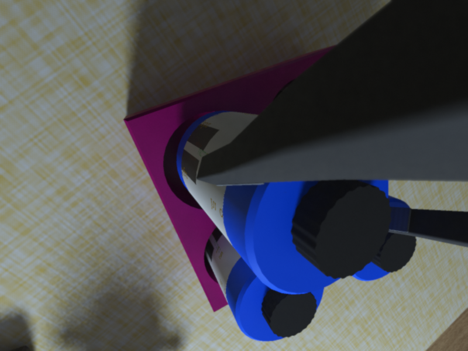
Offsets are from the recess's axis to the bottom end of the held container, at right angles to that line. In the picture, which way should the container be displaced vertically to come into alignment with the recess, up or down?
Down
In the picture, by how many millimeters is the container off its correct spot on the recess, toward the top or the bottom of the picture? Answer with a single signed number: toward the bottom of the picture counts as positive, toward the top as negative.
-6 mm
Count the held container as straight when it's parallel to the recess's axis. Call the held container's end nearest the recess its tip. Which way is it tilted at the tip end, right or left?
left
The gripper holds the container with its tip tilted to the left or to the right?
The tip is tilted to the left.
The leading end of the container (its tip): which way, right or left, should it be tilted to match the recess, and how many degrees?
Right, 4°
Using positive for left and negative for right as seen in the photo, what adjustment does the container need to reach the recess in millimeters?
+2 mm
